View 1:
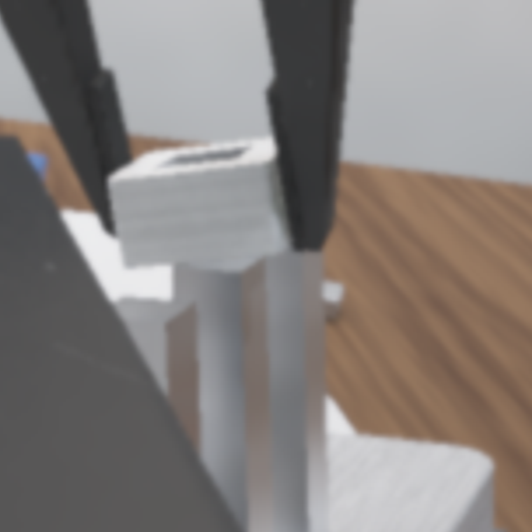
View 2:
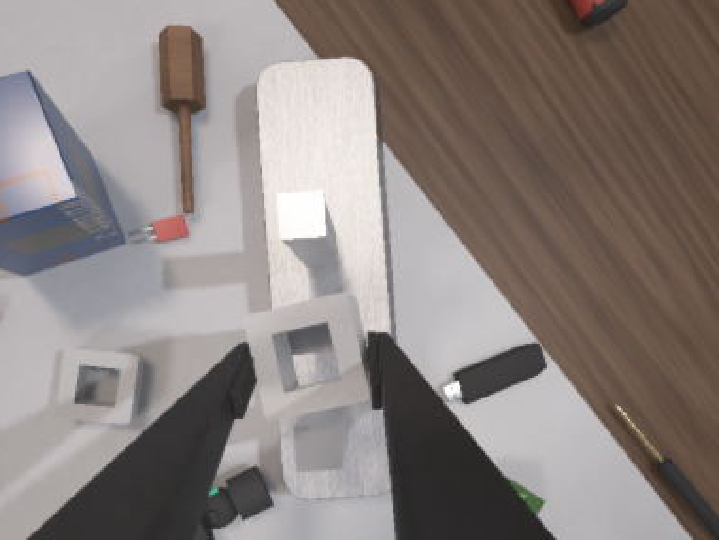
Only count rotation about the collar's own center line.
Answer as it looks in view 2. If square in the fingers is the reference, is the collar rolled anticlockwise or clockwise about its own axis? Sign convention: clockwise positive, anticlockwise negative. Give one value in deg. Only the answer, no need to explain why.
-9
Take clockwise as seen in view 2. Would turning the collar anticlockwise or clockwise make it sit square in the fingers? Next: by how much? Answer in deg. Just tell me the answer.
Clockwise, 9°
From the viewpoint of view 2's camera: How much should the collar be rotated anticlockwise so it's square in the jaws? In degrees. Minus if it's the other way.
-9
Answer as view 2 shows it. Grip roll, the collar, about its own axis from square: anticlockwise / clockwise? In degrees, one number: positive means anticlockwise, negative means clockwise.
+9
